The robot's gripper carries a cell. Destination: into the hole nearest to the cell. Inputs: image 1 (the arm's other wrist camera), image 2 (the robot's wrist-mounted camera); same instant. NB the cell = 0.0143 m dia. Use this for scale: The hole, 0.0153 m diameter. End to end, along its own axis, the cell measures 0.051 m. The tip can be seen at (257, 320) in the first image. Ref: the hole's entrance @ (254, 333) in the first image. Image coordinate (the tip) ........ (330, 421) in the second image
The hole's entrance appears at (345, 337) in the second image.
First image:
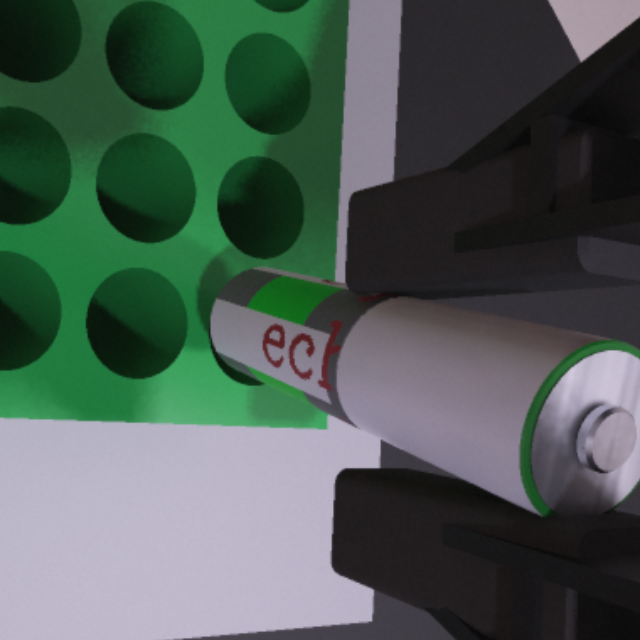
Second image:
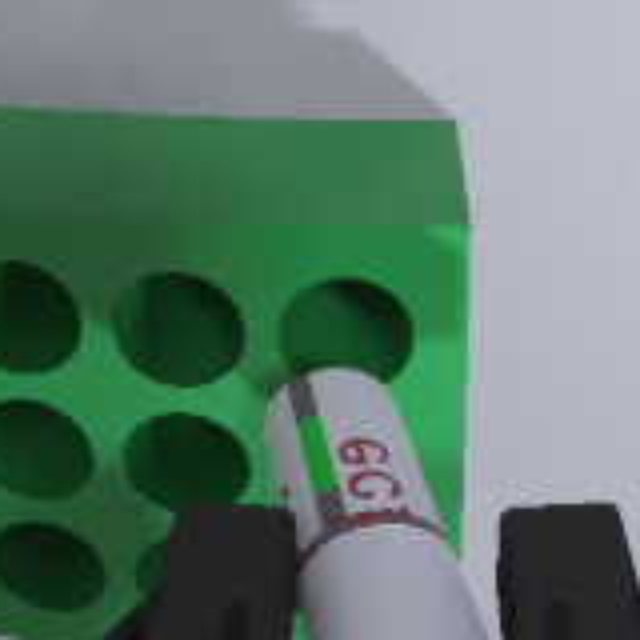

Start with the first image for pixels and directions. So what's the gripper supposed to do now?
Swing the cell's rear end 11° toward the top of the picture and 3° further from the camera, pivoting on its tip. Shift the cell 1.9 mm toward the bottom of the picture and 5.5 mm further from the camera. Then push it straight in.

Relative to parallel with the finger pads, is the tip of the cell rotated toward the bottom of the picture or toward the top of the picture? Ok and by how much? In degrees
12° up
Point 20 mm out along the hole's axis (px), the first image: (343, 331)
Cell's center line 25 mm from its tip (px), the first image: (378, 361)
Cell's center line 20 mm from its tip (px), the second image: (363, 533)
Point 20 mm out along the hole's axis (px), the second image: (337, 430)
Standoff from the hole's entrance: 9.3 mm
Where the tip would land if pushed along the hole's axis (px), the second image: (334, 379)
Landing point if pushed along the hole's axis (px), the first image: (221, 322)

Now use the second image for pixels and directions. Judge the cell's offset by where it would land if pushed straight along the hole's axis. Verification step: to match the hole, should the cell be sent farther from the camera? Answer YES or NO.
NO

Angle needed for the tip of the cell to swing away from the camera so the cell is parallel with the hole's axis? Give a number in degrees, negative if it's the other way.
1

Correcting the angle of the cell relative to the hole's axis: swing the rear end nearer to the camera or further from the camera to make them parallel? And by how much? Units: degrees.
1° nearer
